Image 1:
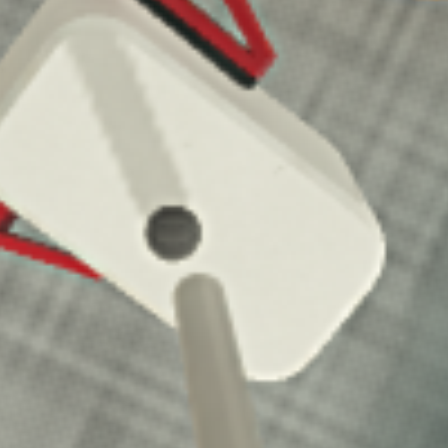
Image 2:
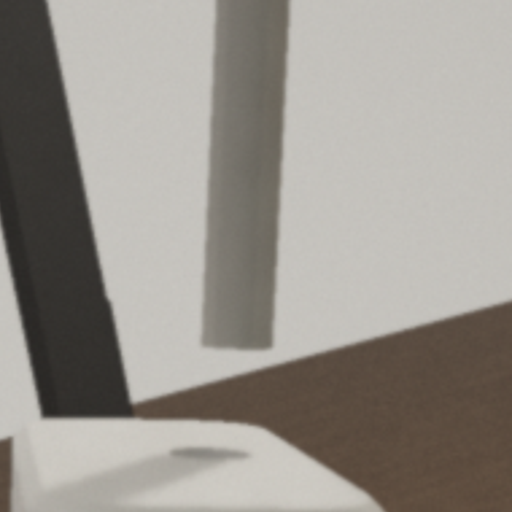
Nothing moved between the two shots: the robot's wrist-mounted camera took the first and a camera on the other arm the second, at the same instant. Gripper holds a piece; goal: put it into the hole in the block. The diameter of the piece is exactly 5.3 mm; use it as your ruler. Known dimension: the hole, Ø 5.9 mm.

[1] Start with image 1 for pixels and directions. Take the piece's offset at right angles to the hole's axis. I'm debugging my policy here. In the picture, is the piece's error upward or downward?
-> Downward
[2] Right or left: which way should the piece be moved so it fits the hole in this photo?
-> left
